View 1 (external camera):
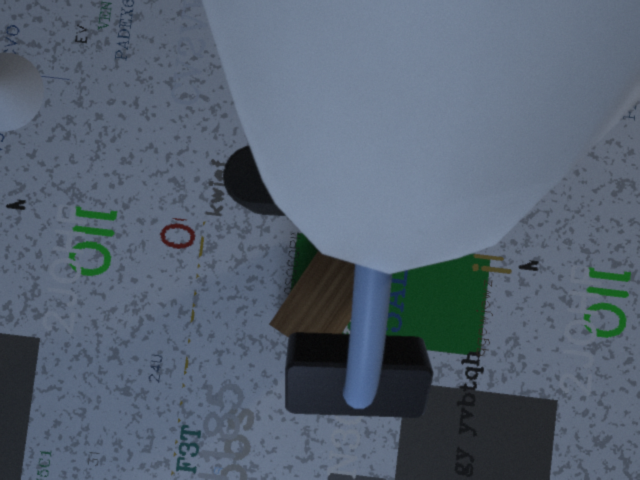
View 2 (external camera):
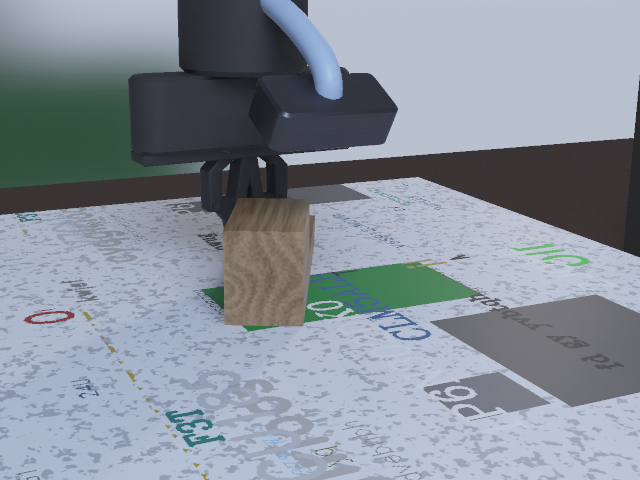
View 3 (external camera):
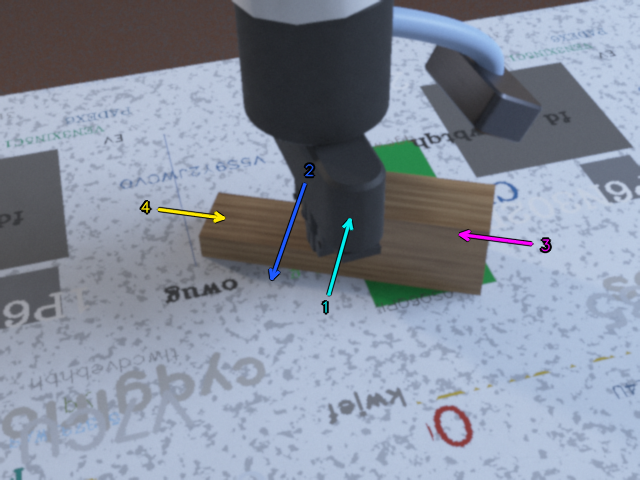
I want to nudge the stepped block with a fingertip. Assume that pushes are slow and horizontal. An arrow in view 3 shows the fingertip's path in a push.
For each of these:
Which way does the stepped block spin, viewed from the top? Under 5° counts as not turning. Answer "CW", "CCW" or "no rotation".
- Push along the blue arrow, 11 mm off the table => CCW
